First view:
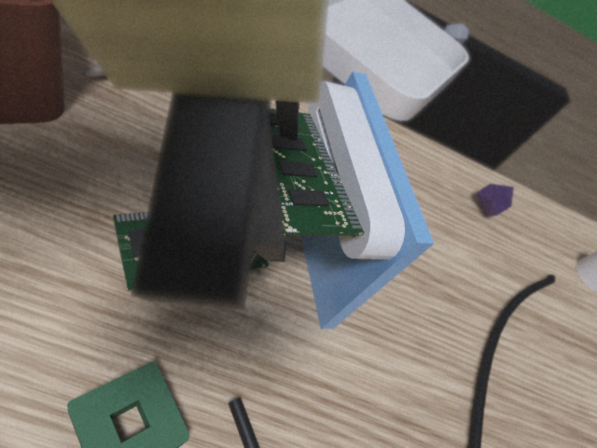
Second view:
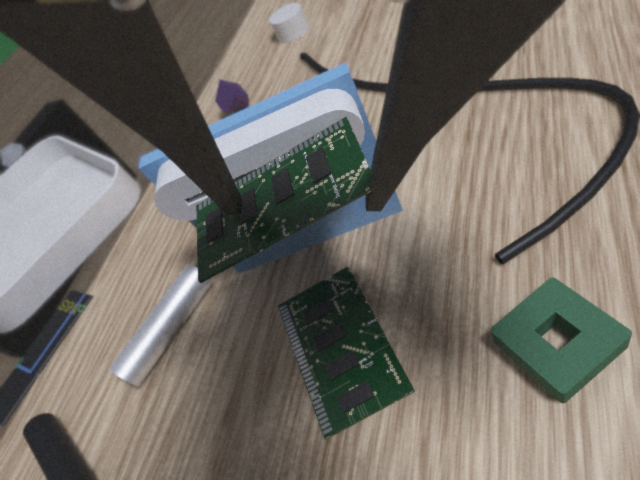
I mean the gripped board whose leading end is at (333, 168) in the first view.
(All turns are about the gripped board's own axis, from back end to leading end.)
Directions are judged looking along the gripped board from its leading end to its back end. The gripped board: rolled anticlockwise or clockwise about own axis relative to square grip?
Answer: Clockwise
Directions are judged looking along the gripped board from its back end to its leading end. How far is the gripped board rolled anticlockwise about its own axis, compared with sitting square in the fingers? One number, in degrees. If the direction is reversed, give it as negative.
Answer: 27.2
